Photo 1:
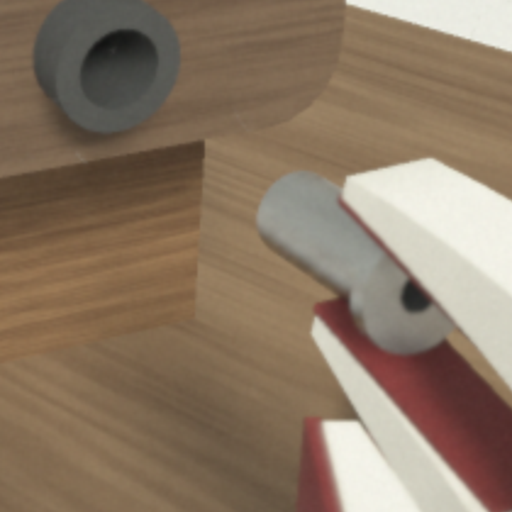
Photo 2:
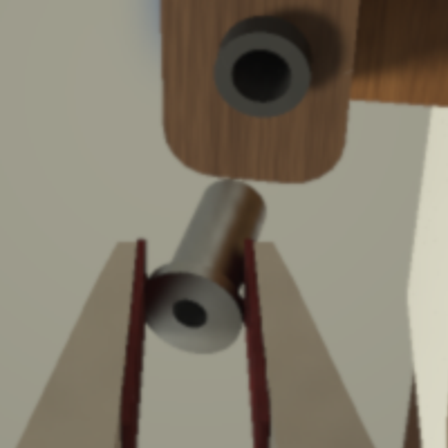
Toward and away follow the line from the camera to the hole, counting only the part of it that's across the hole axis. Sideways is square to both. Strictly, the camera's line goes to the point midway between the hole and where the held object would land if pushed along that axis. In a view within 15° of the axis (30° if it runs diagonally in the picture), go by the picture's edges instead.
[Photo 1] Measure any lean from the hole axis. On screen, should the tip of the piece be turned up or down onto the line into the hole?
up

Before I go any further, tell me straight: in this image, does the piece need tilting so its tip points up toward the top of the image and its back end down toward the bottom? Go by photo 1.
Yes

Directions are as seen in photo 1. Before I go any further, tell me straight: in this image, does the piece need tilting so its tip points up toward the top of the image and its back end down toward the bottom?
Yes

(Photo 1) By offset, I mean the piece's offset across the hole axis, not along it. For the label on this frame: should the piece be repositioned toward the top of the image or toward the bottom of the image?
Bottom

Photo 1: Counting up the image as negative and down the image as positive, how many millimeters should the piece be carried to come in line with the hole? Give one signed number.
+1 mm

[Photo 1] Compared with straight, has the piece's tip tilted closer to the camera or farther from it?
Farther from the camera.

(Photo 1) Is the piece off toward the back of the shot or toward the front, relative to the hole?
Toward the back
